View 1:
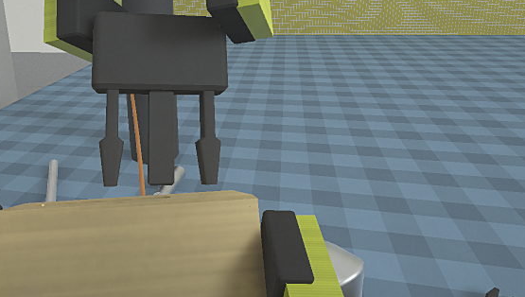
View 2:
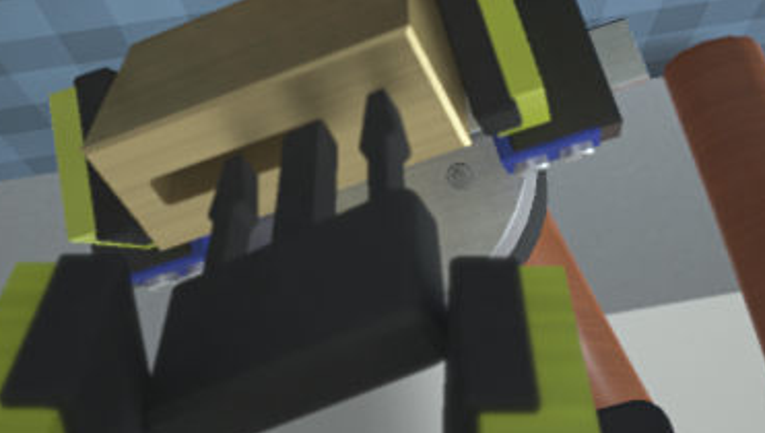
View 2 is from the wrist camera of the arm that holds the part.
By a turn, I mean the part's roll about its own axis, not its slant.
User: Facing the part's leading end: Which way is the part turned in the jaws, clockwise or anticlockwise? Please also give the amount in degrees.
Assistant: Clockwise, 28.3°
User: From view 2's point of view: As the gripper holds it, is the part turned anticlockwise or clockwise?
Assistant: Anticlockwise
